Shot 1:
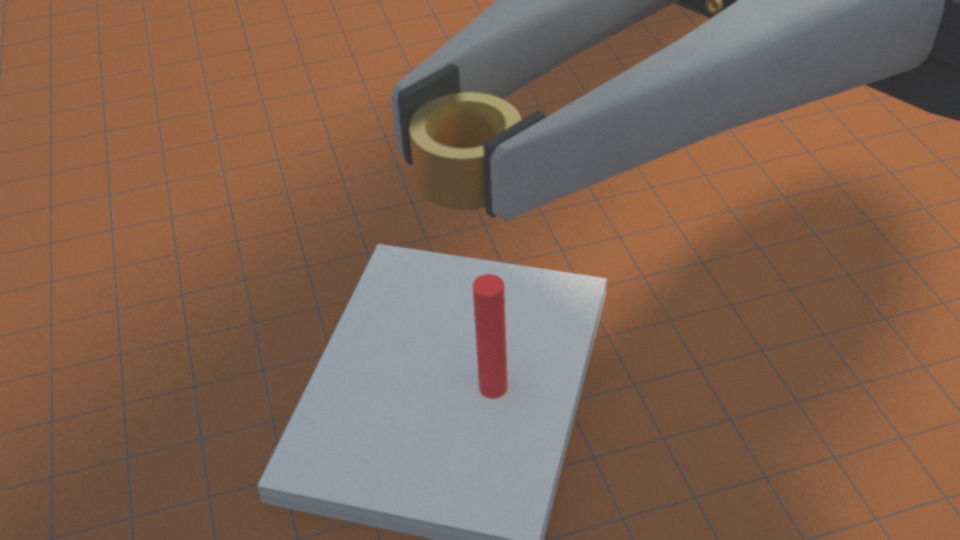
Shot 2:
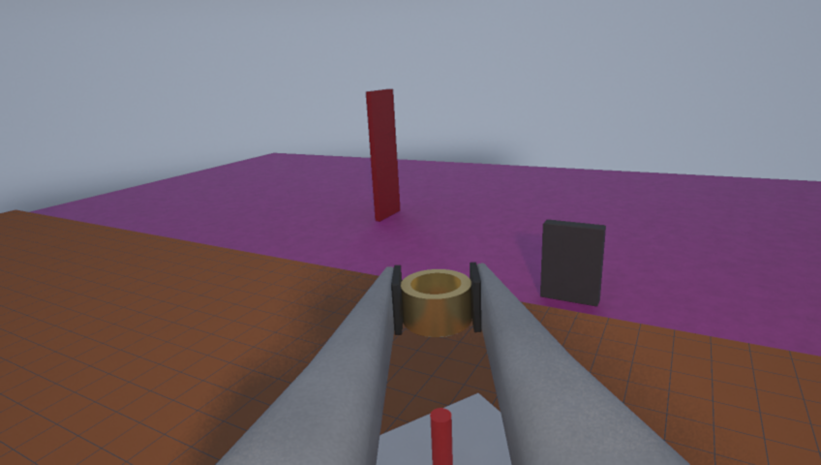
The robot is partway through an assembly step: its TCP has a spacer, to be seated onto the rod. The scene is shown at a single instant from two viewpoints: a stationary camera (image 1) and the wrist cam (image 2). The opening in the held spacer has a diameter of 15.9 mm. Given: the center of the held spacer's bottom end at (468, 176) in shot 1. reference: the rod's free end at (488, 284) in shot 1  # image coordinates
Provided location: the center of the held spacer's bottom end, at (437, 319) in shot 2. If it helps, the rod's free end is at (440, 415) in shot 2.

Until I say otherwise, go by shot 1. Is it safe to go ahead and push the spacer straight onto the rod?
Yes. It's lined up and straight, so guide it straight on.
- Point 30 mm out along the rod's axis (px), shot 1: (483, 181)
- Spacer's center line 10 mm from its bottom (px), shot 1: (466, 136)
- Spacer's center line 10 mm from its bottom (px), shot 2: (436, 291)
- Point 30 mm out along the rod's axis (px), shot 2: (438, 336)
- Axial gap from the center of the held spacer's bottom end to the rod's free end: 34 mm
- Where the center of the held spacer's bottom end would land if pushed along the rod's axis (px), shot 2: (440, 407)
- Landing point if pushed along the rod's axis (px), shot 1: (475, 293)
